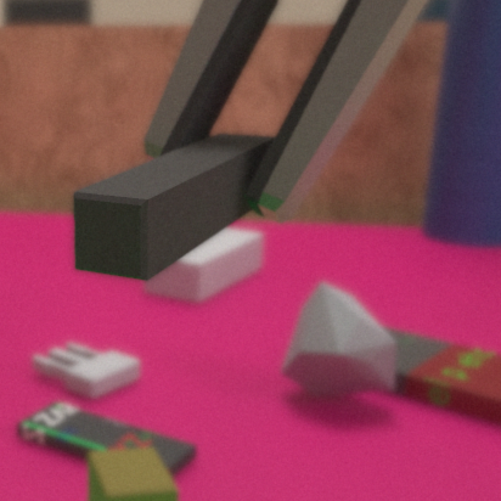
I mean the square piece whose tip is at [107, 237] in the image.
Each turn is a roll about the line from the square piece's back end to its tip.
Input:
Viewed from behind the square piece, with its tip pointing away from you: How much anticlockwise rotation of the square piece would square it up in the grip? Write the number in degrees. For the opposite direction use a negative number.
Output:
19

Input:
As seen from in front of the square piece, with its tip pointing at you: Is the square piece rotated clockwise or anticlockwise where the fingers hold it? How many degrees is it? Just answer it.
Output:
19° anticlockwise

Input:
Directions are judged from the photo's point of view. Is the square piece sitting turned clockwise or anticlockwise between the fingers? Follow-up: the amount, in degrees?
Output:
19° anticlockwise
